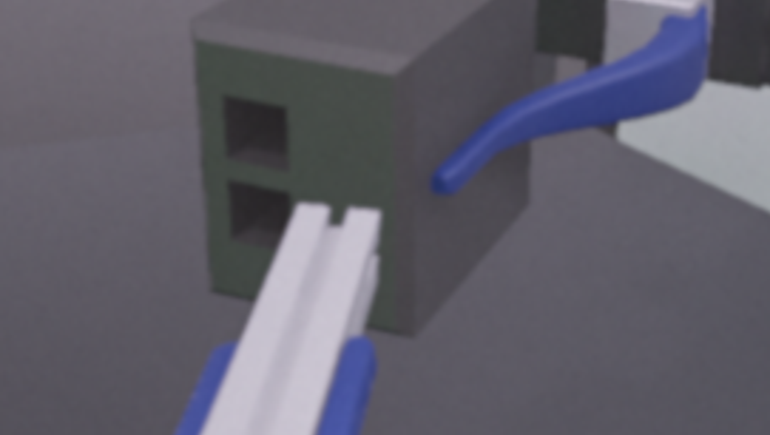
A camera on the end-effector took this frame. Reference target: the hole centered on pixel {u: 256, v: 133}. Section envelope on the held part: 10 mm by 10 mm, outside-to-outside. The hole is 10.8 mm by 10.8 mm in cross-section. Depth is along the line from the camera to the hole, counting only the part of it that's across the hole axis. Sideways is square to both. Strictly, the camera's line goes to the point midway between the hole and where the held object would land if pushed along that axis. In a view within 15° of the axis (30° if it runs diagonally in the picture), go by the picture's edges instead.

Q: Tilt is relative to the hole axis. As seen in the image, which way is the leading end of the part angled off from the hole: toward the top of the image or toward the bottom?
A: top

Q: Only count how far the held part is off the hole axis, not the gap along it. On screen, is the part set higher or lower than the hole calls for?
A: lower

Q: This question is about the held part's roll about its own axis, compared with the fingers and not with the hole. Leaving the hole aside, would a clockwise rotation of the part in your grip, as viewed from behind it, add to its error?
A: Yes

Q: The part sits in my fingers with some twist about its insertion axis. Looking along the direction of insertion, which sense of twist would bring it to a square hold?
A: Counterclockwise

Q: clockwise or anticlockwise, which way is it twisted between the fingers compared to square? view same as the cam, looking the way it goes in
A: clockwise

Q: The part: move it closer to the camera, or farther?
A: Farther

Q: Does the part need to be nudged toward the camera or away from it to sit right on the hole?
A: Away from it

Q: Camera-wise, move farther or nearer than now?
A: Farther

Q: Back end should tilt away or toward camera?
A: away
